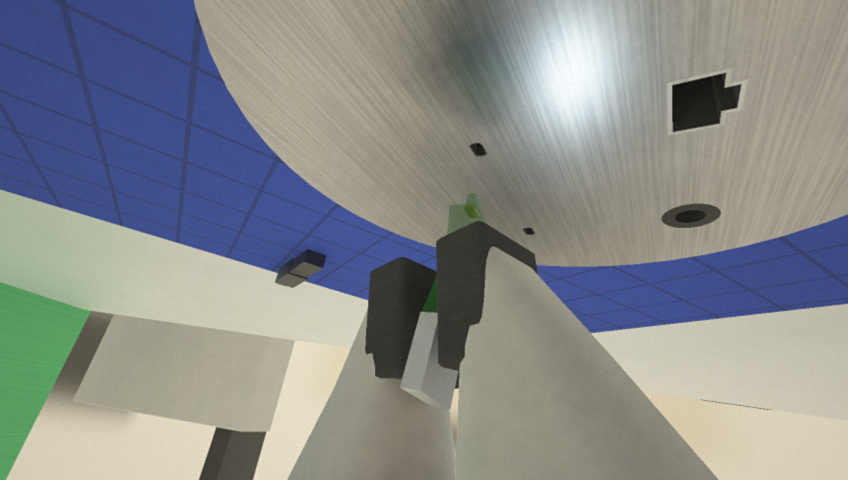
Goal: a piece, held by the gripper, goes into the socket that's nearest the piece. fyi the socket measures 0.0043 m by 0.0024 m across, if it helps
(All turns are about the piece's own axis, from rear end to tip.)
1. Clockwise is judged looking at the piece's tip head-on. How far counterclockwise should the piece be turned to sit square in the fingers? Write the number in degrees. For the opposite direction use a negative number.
-18
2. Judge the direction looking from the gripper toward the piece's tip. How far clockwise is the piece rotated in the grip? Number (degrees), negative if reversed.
18
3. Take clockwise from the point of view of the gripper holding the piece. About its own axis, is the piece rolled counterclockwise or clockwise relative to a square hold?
clockwise
